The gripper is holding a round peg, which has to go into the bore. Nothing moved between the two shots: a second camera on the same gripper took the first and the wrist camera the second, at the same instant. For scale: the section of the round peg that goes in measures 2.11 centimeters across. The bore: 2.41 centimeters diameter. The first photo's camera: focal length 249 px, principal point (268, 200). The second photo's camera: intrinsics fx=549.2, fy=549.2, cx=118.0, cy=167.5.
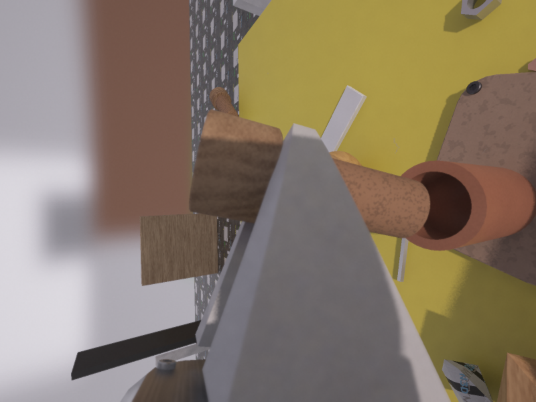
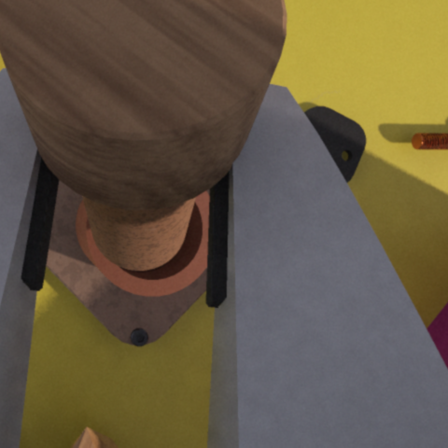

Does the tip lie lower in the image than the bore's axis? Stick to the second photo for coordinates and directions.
No
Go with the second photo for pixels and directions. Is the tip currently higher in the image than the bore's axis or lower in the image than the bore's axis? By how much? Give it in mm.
0.8 mm higher
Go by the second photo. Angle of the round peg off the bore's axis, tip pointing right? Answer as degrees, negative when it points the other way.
9
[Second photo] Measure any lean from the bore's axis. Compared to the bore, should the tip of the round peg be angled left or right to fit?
Left.
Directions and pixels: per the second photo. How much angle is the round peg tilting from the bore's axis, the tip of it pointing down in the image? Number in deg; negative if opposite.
19
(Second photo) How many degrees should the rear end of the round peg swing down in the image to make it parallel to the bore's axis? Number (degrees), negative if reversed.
19
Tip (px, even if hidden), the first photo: (408, 209)
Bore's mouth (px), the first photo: (430, 205)
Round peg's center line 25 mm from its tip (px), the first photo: (346, 195)
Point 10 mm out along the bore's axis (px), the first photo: (414, 206)
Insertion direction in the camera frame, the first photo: [0.87, -0.02, 0.50]
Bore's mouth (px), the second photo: (153, 228)
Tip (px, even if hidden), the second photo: (138, 225)
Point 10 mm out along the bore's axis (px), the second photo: (162, 229)
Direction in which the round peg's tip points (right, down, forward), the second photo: [0.03, 0.40, 0.92]
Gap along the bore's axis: 6.3 mm
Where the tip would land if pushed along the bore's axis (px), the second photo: (134, 225)
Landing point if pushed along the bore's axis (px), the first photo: (418, 208)
